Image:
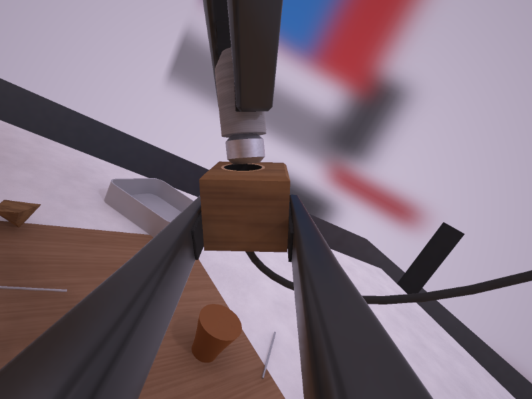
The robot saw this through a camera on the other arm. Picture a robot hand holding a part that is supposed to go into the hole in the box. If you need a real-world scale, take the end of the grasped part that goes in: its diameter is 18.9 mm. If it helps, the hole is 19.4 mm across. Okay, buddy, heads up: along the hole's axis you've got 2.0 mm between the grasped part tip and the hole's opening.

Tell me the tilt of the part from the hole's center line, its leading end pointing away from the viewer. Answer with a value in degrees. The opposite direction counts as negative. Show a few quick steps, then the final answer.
If it were straight, the part would be seen about 80° from end-on
It's seen about 90° from end-on
Its back end leans 90 - 80 = 10° away from the viewer, so its leading end points toward the viewer
=> -10
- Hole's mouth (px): (243, 167)
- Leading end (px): (246, 163)
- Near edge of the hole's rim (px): (243, 171)
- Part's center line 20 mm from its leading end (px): (243, 122)
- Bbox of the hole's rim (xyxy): [223, 163, 262, 171]
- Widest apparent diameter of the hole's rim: 38 px
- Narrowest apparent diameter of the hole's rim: 7 px
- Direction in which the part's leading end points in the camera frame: [0.08, 0.98, 0.16]
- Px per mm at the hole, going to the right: 2.0
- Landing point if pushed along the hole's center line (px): (246, 167)
